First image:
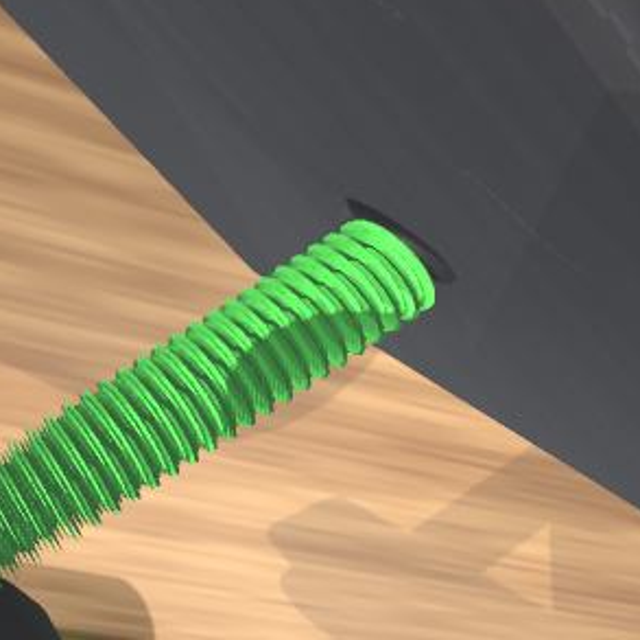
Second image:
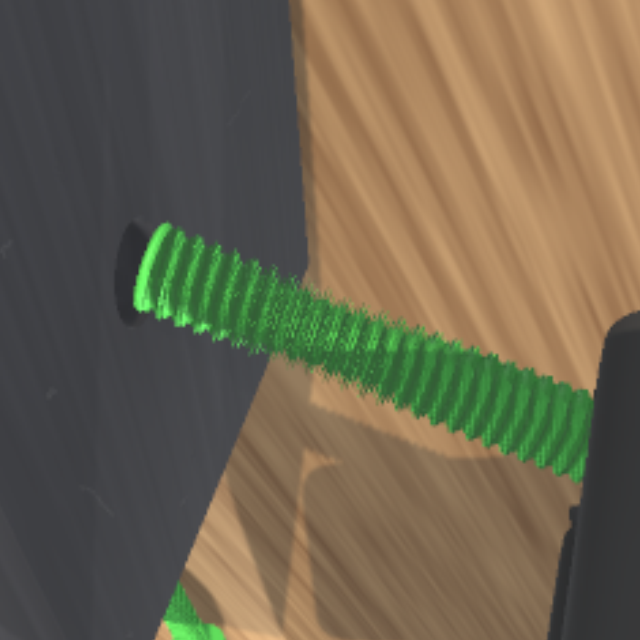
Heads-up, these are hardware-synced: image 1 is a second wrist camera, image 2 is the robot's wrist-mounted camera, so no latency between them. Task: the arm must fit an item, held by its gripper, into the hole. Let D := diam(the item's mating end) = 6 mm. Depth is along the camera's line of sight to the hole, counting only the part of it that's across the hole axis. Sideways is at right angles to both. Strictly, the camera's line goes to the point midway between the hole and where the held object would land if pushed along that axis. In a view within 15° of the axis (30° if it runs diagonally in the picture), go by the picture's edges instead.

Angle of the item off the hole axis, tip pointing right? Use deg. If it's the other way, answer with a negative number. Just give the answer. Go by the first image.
12
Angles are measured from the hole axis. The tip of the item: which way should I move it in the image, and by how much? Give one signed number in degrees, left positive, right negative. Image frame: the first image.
12°
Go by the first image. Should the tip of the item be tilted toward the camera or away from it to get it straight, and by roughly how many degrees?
Toward the camera, 14°
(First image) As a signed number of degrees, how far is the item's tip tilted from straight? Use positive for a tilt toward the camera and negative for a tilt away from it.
-14°
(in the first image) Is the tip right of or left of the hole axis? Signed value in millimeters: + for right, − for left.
1
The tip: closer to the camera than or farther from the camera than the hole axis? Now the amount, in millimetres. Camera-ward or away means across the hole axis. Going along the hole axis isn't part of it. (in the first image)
farther, 1 mm
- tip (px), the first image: (391, 261)
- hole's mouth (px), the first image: (393, 239)
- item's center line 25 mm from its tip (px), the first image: (36, 492)
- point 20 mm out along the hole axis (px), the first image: (168, 496)
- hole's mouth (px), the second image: (137, 273)
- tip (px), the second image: (149, 265)
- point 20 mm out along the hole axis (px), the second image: (443, 314)
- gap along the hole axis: 1 mm
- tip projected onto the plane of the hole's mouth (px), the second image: (134, 263)
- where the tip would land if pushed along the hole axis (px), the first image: (402, 249)
